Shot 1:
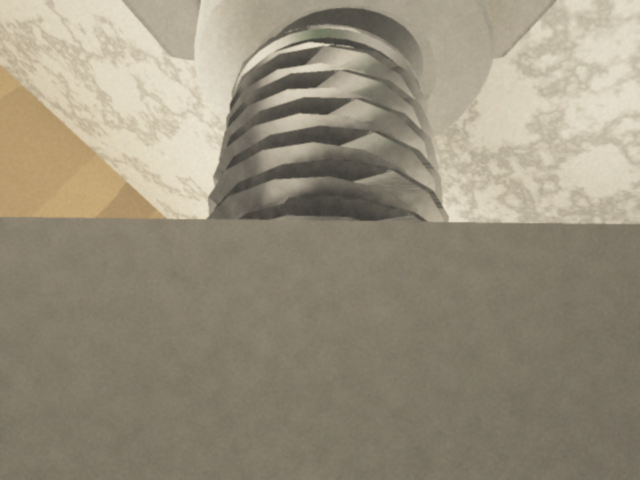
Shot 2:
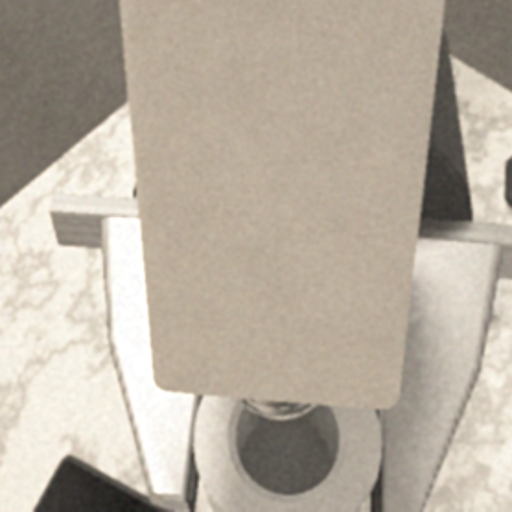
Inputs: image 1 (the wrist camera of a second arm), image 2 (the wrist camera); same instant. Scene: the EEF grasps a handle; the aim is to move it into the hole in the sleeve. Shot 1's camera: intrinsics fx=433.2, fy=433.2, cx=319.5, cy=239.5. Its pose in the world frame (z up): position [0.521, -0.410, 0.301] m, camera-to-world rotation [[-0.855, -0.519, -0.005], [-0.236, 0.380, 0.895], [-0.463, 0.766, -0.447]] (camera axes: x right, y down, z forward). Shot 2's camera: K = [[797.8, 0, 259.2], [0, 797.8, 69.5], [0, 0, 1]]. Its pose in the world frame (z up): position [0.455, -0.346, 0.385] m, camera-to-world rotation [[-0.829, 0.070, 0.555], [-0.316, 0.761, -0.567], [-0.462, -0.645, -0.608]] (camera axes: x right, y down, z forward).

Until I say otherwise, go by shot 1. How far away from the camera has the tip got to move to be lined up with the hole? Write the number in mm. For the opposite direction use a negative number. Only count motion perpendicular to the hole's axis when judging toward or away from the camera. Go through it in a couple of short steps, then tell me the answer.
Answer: Shot 1: tip at (326, 111), hole at (342, 87)
Shot 2: tip at (280, 373), hole at (287, 435)
Let g be the gap along the axis, d the offset away from shot 1's camera, and s the offset to the right in shot 1
s ≈ -1.5 mm
In shot 1 it looks 1.9 mm out along the axis: 0.74 g + 0.67 d + 0.01 s = 1.9
In shot 2 it looks 8.8 mm out along the axis: 0.21 g - 0.98 d + 0.05 s = 8.8
Solving: g = 9.0 mm, d = -7.1 mm
Answer: 7.1
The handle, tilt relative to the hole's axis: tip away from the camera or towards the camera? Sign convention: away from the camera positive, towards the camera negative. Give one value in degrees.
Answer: 11
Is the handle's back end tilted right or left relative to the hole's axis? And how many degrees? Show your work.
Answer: Tip at (326, 111)
20 mm back along its center line: (325, 343)
If it were straight, that would be at (328, 359)
The difference has a component of 1.5 px left
At about 16.4 px/mm, that's 1.5 / 16.4 = 0.1 mm
Its back end leans asin(0.1 / 20) = 0° that way
Answer: 0°
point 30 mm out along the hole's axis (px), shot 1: (349, 384)
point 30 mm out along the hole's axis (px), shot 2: (291, 381)
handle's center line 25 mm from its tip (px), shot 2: (281, 283)
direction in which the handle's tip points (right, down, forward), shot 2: [0.01, 0.75, 0.67]
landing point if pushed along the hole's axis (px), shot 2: (279, 389)
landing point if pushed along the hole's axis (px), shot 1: (326, 31)
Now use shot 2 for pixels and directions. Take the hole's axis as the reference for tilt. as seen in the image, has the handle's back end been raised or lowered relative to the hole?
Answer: it's been raised.
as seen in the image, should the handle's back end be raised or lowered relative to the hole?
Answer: it should be lowered.
